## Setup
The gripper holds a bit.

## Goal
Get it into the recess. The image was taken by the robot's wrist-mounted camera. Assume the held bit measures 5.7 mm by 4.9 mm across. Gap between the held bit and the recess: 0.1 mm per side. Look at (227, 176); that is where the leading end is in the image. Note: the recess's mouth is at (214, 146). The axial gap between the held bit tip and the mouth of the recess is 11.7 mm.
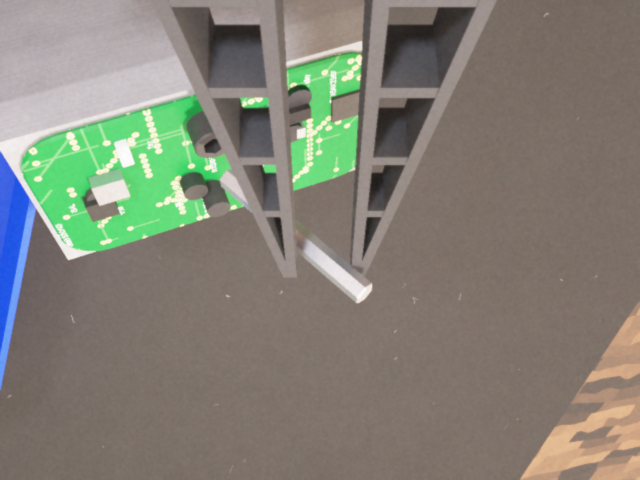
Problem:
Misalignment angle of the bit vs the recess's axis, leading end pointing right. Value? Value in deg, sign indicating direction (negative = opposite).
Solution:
-25
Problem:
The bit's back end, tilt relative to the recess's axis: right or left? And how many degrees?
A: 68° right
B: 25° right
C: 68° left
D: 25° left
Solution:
B
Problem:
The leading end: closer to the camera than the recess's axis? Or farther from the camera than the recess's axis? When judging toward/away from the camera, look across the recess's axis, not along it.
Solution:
Closer
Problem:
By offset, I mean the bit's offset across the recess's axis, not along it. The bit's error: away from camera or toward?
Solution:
Toward the camera.
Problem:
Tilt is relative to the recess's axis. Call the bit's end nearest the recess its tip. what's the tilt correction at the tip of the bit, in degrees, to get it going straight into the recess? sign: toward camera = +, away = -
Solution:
-3°
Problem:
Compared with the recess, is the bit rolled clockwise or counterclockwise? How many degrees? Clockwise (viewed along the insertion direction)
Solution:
0°
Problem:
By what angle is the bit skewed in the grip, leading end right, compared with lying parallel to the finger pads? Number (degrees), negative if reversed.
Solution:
-46
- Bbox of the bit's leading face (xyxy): [219, 167, 234, 185]
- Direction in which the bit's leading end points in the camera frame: [-0.72, -0.61, 0.33]
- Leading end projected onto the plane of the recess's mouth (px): (213, 140)
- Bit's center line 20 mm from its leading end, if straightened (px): (253, 242)
